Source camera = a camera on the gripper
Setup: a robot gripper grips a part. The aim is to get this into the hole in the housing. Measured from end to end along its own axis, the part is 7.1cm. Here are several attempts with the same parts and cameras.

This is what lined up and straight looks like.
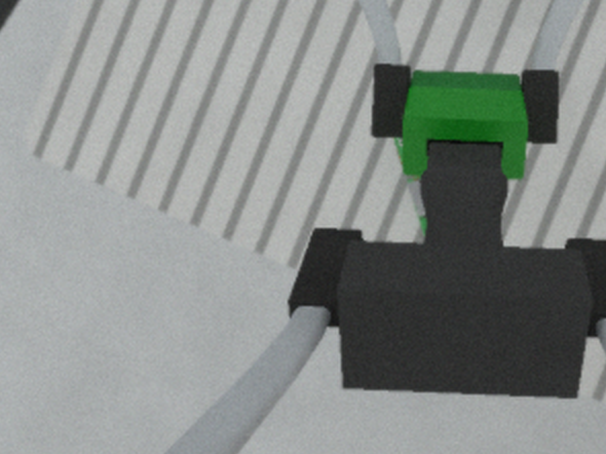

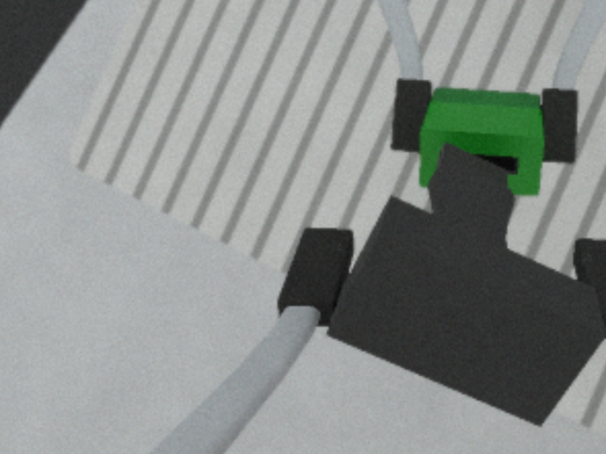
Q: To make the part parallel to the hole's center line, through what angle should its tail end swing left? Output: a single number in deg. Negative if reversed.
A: 2.1
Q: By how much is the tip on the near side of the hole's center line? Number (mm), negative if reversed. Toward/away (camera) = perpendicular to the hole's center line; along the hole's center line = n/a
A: 0.7
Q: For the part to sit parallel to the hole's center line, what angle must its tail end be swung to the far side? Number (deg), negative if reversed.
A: 1.7
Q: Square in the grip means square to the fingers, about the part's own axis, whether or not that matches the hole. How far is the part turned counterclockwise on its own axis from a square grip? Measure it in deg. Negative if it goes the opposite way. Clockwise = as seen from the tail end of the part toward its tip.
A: -24.2
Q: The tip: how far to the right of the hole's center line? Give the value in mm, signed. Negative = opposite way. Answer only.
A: -2.1
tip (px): (473, 160)
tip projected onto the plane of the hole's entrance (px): (473, 160)
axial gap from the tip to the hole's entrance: 0.4 mm

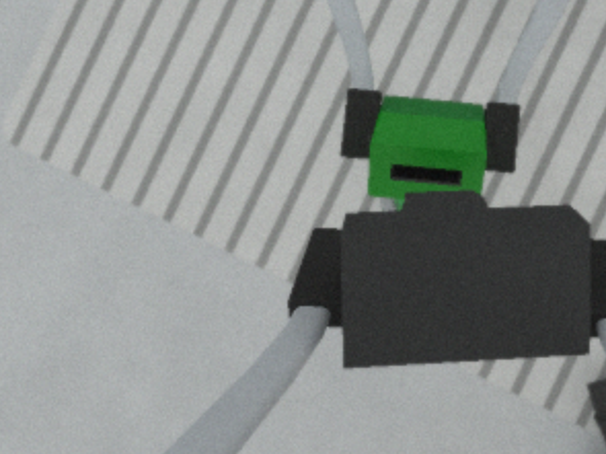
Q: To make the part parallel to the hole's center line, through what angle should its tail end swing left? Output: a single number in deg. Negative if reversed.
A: 4.8
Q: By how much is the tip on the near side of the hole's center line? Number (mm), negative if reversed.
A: -0.4
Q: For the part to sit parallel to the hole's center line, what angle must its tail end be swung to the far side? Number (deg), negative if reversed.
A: 20.8
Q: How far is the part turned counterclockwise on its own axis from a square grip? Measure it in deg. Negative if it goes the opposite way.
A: 2.7
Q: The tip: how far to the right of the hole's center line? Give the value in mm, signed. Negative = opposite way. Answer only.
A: 4.4
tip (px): (439, 197)
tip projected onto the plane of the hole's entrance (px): (440, 177)
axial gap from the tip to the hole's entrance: 10.5 mm

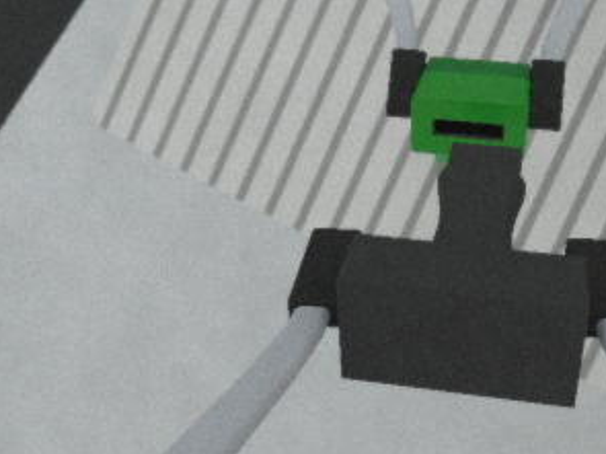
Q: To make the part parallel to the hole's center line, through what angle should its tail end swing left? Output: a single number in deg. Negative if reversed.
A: 0.1
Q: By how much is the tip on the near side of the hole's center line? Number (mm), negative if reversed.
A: 1.6
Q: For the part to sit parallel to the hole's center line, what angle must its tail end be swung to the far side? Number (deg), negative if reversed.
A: 0.0
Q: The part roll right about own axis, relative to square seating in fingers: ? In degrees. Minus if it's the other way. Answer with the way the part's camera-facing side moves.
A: 0.0
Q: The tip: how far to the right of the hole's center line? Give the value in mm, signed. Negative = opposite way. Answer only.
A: 6.4
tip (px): (486, 150)
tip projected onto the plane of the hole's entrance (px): (490, 129)
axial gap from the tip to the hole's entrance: 12.6 mm

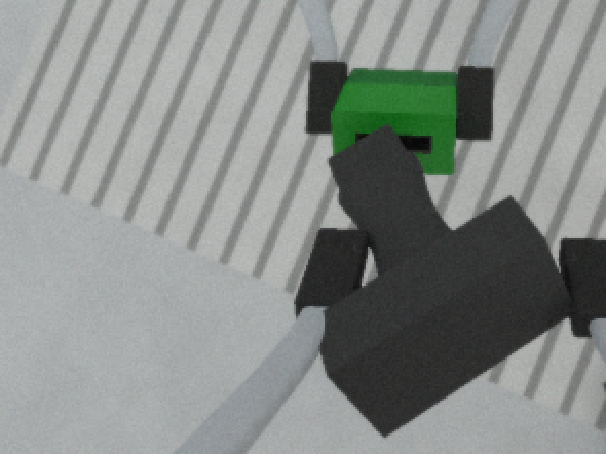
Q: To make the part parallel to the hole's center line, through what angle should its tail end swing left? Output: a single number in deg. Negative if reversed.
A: 24.5
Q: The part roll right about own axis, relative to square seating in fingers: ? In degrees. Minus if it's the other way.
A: -23.7
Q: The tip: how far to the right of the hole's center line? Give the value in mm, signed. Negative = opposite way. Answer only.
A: -8.7
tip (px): (360, 145)
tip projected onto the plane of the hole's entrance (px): (362, 139)
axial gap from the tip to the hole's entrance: 3.8 mm

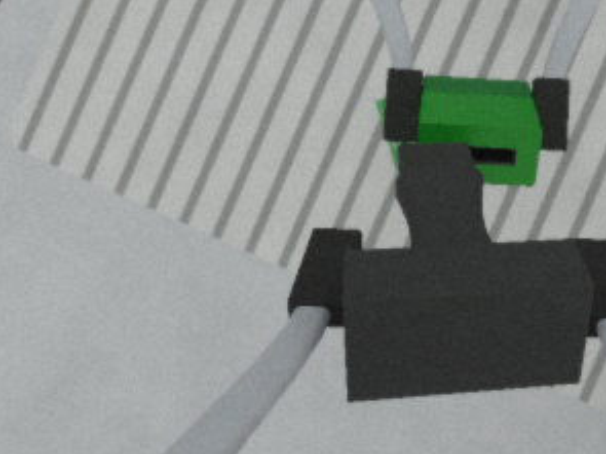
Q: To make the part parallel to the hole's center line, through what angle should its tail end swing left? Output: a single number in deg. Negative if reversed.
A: 6.9
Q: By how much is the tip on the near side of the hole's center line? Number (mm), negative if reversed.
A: 3.1
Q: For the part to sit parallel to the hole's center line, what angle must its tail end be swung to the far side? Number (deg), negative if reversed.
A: -0.3
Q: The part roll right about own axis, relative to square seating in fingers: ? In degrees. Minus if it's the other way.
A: 0.0
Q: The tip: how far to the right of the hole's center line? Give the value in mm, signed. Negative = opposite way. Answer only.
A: -13.0
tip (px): (432, 148)
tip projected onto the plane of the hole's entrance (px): (432, 146)
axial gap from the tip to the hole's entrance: 1.3 mm

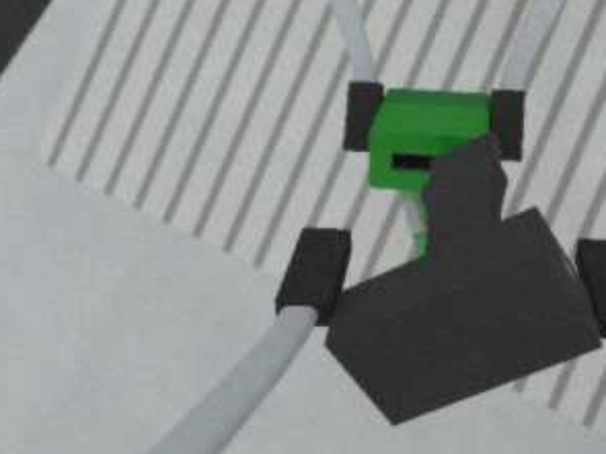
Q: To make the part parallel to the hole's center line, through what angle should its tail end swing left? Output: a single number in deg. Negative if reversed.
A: 2.9
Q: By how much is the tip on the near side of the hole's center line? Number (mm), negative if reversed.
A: 9.0
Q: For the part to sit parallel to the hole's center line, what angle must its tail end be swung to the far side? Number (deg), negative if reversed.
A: -1.8
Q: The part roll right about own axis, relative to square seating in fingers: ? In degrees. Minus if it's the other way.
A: -31.1
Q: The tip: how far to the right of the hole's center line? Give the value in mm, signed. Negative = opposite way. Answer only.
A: 9.9
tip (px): (464, 149)
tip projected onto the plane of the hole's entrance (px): (465, 142)
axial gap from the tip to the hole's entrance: 4.2 mm

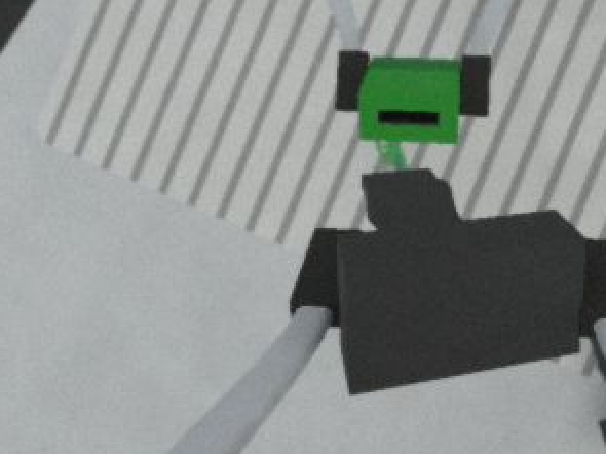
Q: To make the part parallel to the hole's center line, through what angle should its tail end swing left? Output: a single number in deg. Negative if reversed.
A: 14.9
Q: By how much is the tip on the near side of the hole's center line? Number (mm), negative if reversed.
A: 2.9
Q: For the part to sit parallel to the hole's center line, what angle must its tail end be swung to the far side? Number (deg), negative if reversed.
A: 13.9
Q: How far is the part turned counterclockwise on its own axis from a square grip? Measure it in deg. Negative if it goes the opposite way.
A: 1.7
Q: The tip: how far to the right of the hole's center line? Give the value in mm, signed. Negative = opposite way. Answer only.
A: -0.5
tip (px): (395, 176)
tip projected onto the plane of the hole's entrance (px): (408, 110)
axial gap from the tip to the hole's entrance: 43.1 mm
